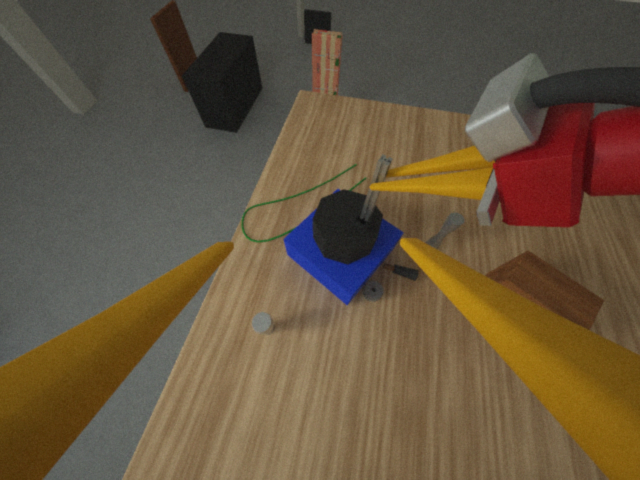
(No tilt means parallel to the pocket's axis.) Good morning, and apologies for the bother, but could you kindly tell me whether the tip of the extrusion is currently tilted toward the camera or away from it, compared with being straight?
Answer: Toward

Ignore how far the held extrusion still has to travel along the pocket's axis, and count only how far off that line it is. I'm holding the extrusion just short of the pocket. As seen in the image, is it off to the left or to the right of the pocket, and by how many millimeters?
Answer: To the right, 2.3 mm

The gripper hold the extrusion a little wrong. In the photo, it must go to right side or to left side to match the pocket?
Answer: Left side

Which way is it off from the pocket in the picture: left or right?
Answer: Right
